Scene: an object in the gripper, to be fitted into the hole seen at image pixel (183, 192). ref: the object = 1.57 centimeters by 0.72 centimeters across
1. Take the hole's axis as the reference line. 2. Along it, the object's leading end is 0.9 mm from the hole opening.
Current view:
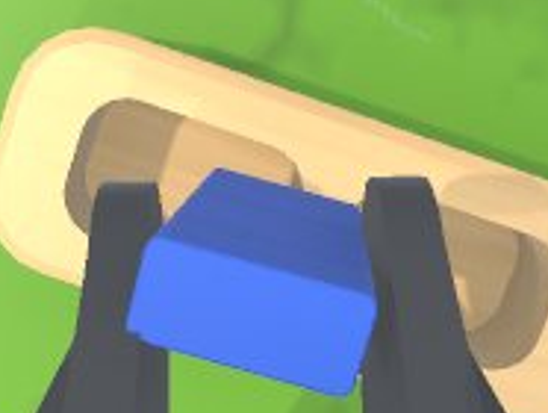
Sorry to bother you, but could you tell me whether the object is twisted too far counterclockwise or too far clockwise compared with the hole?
Counterclockwise

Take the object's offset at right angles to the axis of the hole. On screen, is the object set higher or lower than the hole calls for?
lower

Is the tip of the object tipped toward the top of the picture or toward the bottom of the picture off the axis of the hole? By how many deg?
up, 1.2 deg

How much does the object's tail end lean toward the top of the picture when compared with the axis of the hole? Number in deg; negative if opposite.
-1.2

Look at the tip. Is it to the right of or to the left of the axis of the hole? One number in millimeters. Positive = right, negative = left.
9.6

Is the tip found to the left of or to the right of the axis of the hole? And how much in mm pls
right, 9.6 mm

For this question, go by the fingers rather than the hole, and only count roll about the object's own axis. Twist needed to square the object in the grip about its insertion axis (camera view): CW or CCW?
CCW

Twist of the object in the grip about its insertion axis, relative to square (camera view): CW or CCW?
CW
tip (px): [278, 220]
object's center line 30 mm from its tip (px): [258, 289]
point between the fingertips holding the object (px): [262, 209]
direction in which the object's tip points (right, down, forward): [0.09, -0.20, 0.97]
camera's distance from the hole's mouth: 10.7 cm
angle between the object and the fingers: 46.5 deg
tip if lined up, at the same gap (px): [183, 194]
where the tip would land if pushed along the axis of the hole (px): [277, 219]
